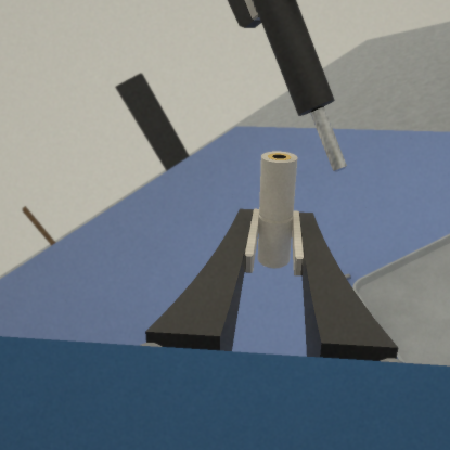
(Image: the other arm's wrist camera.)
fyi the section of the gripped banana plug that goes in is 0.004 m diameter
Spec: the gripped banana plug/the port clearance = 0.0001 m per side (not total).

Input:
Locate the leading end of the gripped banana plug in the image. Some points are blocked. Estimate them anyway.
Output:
[340, 170]
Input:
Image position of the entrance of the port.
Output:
[279, 156]
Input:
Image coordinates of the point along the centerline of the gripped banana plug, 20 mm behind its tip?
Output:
[313, 101]
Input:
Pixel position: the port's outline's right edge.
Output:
[286, 157]
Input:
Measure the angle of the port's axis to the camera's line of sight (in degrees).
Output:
72
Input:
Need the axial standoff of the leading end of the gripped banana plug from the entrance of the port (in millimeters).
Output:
0.9
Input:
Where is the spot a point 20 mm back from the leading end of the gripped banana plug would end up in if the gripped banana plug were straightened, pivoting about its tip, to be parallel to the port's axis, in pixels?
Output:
[350, 95]
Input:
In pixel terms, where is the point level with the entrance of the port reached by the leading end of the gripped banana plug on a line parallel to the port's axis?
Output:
[340, 173]
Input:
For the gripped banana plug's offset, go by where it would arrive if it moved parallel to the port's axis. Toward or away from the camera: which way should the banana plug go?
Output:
Away from the camera
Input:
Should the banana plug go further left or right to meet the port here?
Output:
left
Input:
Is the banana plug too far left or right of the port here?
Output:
right
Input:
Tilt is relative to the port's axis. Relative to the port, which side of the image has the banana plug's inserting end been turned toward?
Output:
Right
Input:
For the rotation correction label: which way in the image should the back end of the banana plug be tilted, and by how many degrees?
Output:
Right, 27°
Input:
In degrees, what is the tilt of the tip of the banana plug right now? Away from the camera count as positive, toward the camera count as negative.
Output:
-18°
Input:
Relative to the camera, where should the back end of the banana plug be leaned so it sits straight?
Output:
Toward the camera
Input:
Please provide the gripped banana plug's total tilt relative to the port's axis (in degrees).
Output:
32
